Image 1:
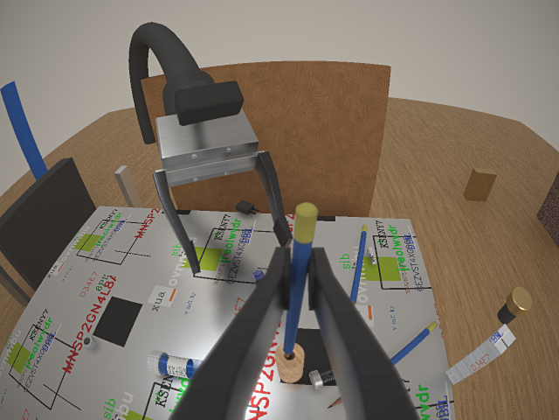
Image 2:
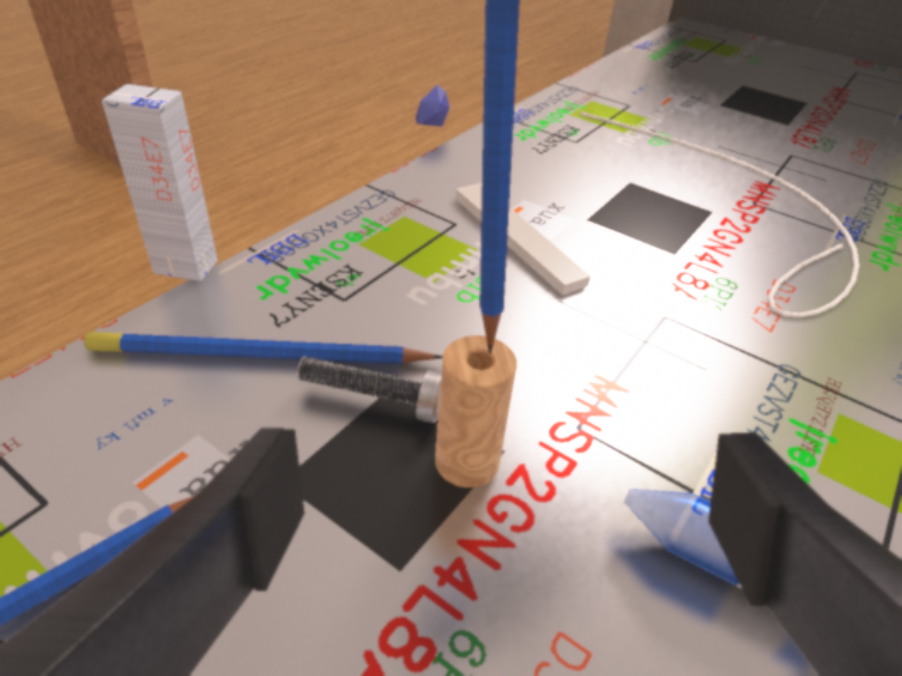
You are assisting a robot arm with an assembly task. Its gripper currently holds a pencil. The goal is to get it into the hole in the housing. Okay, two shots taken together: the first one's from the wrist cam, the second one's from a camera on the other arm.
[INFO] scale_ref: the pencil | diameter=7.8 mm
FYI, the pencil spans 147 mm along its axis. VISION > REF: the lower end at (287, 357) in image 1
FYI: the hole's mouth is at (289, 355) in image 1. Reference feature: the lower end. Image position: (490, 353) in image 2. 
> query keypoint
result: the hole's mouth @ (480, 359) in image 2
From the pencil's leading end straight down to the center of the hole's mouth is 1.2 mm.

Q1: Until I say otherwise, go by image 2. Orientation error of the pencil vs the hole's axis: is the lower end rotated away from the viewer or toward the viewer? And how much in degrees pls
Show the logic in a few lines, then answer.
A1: If it were straight, the pencil would be seen about 48° from end-on
It's seen about 48° from end-on
Its upper end leans 48 - 48 = 0°
=> 0°

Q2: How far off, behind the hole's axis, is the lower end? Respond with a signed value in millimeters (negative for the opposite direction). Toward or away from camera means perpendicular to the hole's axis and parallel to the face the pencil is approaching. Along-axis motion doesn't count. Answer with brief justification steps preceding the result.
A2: Image 2: lower end at (490, 353), hole at (480, 359)
Image 1: lower end at (287, 357), hole at (289, 355)
Let g be the gap along the axis, d the offset away from image 2's camera, and s the offset to the right in image 2
s ≈ 2.8 mm
In image 2 it looks 2.2 mm out along the axis: 0.73 g + 0.68 d - 0.01 s = 2.2
In image 1 it looks -2.2 mm out along the axis: 0.33 g - 0.89 d - 0.32 s = -2.2
Solving: g = 1.3 mm, d = 1.9 mm
=> 1.9

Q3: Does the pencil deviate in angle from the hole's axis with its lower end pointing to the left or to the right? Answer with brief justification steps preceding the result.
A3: Lower end at (490, 353)
50 mm back along its center line: (495, 212)
If it were straight, that would be at (509, 214)
The difference has a component of 14.4 px to the left
At about 3.8 px/mm, that's 14.4 / 3.8 = 3.8 mm
Its upper end leans asin(3.8 / 50) = 4° that way, so its lower end points to the right
=> Right

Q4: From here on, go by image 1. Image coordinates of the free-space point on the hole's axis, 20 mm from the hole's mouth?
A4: (289, 346)

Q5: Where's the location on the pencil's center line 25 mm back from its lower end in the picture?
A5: (288, 346)

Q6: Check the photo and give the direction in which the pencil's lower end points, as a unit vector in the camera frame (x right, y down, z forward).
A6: [-0.03, 0.78, 0.62]

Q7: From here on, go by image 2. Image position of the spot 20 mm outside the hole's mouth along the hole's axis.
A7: (486, 309)

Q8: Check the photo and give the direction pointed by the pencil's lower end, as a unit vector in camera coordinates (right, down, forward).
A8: [0.01, 0.76, 0.65]

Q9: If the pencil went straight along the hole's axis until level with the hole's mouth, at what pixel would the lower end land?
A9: (489, 356)

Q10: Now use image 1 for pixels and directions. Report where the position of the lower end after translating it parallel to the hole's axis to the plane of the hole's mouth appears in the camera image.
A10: (287, 358)
